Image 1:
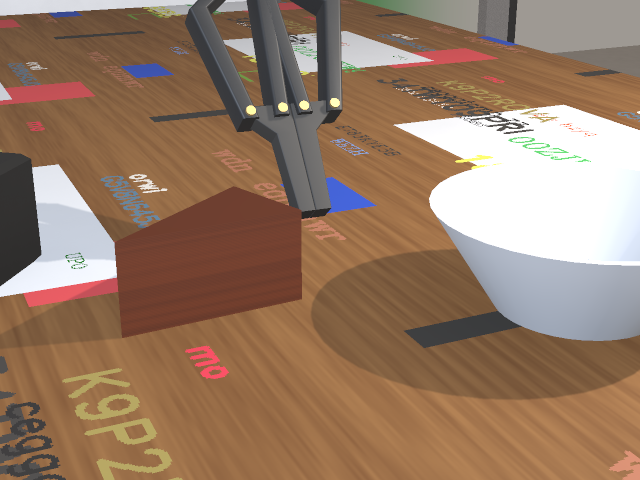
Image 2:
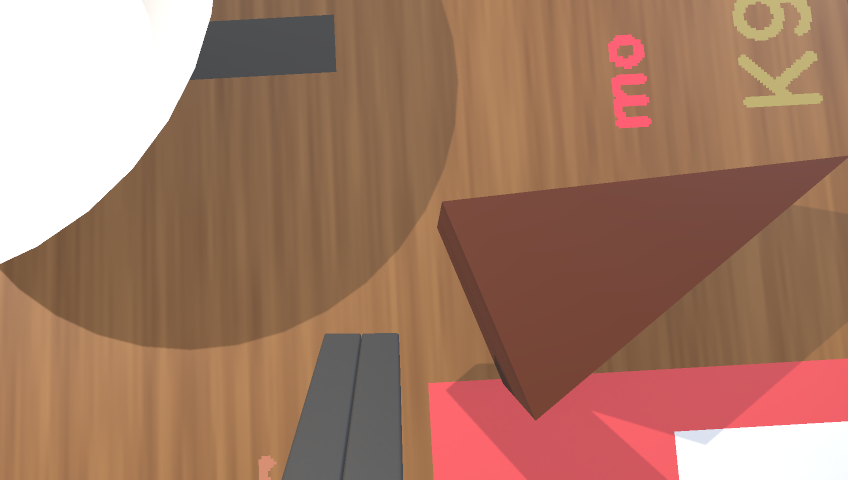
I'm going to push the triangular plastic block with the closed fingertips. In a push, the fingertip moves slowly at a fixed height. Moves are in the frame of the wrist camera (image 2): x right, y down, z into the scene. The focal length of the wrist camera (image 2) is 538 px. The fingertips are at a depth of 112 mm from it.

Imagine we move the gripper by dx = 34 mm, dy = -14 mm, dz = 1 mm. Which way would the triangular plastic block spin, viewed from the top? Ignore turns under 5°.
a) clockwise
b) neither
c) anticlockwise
b

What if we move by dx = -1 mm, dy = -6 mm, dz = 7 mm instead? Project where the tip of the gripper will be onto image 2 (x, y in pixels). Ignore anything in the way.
(363, 318)

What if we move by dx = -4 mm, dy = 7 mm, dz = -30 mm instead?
(312, 439)

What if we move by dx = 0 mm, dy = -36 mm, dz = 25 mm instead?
(372, 193)
